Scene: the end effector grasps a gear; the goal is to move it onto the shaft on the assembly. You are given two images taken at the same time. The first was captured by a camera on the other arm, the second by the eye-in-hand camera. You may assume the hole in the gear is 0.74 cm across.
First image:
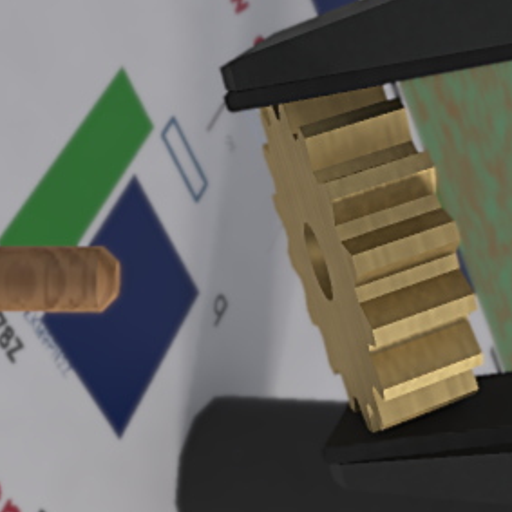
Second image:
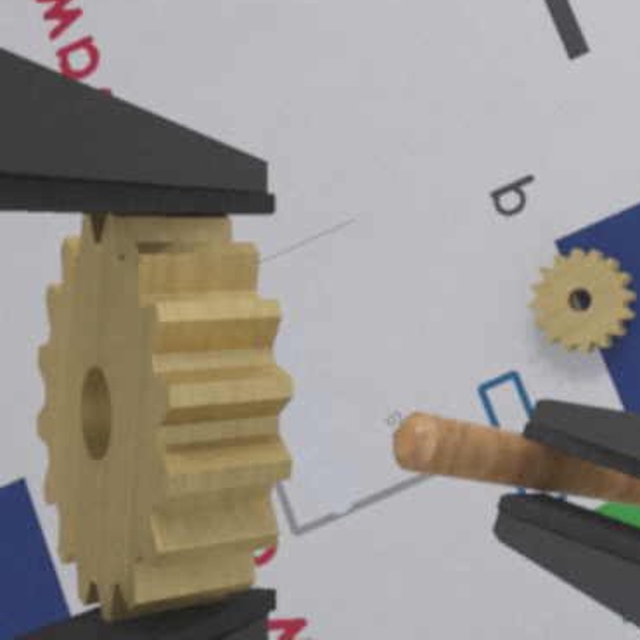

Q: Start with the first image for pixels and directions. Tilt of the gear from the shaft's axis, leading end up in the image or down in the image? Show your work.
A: Leading end at (317,261)
10 mm back along its center line: (421,226)
If it were straight, that would be at (430,262)
The difference has a component of 35.7 px up in the image
At about 11.16 px/mm, that's 35.7 / 11.16 = 3.2 mm
Its tail end leans asin(3.2 / 10) = 19° that way, so its leading end points down in the image
Final answer: down
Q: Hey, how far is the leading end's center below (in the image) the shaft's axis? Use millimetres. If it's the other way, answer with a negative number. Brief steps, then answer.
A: Leading end at (317,261), shaft at (117,278)
Gap along the axis ≈ 16.4 mm
Pushed straight on, it lands at (128,261)
Its miss has a component of 17.4 px up in the image
Scale that way ≈ 11.84 px/mm
Offset = 17.4 / 11.84 = 1.5 mm
Final answer: -1.5
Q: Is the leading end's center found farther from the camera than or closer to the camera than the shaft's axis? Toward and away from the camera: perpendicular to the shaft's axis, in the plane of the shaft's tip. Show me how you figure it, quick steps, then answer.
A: The first image: leading end at (317,261), shaft at (117,278)
The second image: leading end at (210,403), shaft at (404,439)
Let g be the gap along the axis, d the offset away from the first image's camera, and s the offset downward in the first image
s ≈ -1.5 mm
In the first image it looks 17.1 mm out along the axis: 0.99 g + 0.15 d = 17.1
In the second image it looks 15.9 mm out along the axis: 0.71 g + 0.68 d - 0.18 s = 15.9
Solving: g = 16.4 mm, d = 5.9 mm
Final answer: farther
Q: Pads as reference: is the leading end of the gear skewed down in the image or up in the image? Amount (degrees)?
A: 0 degrees
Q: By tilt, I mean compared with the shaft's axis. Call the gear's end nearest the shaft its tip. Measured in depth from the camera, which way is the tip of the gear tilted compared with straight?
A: Toward the camera
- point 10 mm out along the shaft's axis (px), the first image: (239,279)
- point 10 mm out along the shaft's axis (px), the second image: (319,424)
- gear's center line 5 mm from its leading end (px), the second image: (146,408)
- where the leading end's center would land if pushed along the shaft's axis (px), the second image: (358,430)
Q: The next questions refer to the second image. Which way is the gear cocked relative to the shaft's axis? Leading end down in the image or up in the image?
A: up
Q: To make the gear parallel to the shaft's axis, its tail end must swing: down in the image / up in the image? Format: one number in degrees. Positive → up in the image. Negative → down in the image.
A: 15
